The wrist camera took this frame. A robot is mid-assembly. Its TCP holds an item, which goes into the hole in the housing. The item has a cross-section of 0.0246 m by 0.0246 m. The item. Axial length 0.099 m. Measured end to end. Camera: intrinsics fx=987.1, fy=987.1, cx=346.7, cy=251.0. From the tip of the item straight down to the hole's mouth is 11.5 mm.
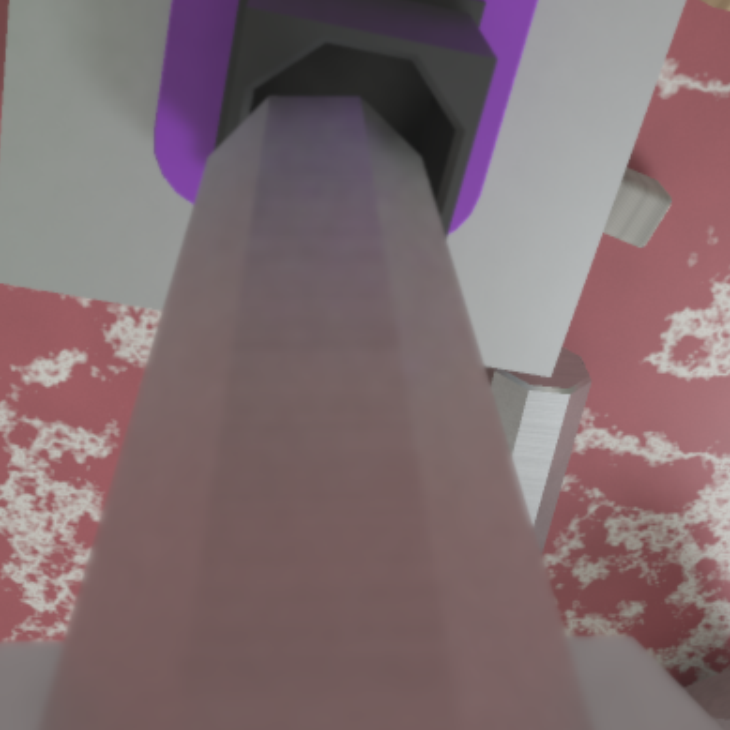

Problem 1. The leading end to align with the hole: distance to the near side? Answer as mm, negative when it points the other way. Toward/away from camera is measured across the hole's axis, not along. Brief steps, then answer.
Leading end at (315, 195), hole at (347, 152)
Gap along the axis ≈ 11.5 mm
Pushed straight in, it lands at (315, 160)
Its miss has a component of 7.4 px to the far side
Scale that way ≈ 7.3 px/mm
Offset = 7.4 / 7.3 = 1.0 mm
Final answer: +1.0

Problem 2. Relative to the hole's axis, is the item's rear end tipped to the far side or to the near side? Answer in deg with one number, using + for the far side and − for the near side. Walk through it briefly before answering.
Leading end at (315, 195)
50 mm back along its center line: (315, 445)
If it were straight, that would be at (312, 459)
The difference has a component of 14.0 px to the near side
At about 11.12 px/mm, that's 14.0 / 11.12 = 1.3 mm
Its rear end leans asin(1.3 / 50) = 1° that way, so its leading end points to the far side
Final answer: -1
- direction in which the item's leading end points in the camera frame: [-0.03, -0.41, 0.91]
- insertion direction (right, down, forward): [-0.03, -0.44, 0.90]
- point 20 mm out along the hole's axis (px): (351, 215)
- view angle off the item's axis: 21 degrees
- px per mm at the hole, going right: 7.8
